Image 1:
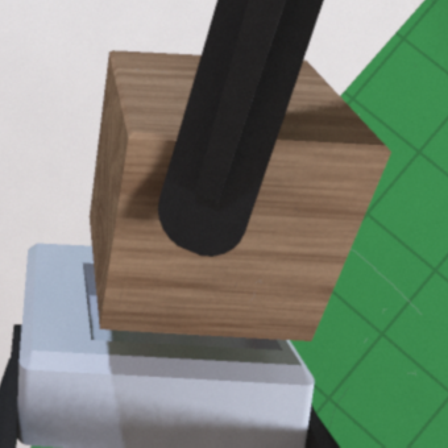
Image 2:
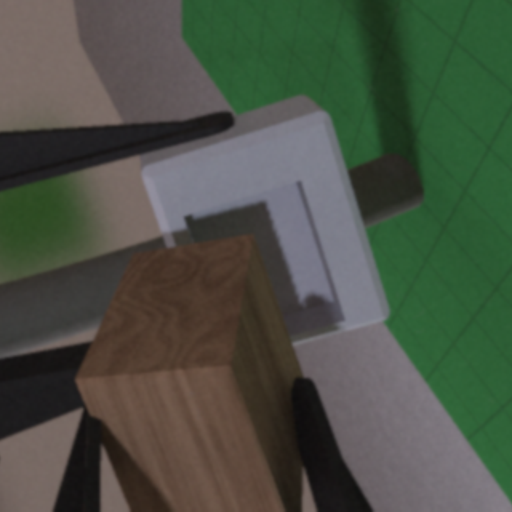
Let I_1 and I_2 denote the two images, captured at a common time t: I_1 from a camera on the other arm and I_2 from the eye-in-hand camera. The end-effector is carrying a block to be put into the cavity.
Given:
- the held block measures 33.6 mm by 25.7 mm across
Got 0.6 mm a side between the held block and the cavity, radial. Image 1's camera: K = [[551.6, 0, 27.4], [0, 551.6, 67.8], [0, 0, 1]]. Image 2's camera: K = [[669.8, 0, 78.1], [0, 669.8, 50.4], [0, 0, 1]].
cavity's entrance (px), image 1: (170, 301)
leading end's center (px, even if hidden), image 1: (186, 274)
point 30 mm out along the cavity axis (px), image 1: (182, 163)
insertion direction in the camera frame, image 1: [-0.03, 0.98, 0.18]
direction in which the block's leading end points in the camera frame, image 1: [-0.04, 0.89, 0.46]
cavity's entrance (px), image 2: (264, 268)
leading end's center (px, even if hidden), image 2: (218, 314)
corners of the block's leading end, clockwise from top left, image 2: (137, 254), (251, 235), (301, 376), (187, 385)
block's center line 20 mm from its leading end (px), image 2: (202, 384)
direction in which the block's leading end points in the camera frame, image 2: [0.32, -0.27, 0.91]
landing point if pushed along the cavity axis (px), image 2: (209, 281)
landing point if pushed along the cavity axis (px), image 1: (180, 341)

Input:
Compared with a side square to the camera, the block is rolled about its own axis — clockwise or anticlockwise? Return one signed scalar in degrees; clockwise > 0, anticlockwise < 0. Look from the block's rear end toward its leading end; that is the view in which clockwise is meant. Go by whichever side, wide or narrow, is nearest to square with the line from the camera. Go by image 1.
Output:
-22

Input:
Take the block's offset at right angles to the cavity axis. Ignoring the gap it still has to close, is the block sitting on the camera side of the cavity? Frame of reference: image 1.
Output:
Yes

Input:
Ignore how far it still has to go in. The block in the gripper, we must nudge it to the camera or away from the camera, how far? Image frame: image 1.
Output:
Away from the camera, 12 mm.

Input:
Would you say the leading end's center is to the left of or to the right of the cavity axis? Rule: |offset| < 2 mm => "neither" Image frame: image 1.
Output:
right

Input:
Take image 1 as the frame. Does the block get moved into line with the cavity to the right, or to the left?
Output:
left

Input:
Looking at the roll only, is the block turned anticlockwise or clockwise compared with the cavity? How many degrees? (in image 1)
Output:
1° anticlockwise

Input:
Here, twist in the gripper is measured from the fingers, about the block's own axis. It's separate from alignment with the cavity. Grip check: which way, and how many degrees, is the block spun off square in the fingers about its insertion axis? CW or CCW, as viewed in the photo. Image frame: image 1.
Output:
CCW 26°

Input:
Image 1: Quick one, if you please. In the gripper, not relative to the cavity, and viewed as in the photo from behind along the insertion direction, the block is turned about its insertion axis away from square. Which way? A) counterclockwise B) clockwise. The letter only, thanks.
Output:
A

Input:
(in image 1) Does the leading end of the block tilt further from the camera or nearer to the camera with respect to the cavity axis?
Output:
further

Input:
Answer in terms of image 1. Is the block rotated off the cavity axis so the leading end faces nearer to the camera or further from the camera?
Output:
further

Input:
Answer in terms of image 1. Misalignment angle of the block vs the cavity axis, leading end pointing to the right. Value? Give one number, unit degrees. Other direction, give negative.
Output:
-6

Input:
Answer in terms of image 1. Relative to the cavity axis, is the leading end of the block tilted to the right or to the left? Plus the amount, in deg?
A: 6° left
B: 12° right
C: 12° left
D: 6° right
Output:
A

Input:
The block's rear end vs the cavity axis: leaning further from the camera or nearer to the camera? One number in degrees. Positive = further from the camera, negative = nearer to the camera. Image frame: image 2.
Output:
1
